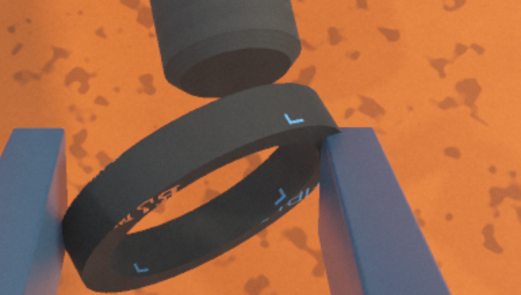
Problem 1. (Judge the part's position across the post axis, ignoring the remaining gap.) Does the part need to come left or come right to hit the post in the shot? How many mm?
Right, 8.8 mm

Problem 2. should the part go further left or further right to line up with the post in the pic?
further right

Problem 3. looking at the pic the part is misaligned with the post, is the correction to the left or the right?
to the right

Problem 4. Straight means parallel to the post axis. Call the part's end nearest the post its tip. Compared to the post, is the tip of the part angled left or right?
Left.

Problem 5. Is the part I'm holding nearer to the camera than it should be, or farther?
It's nearer than it should be.
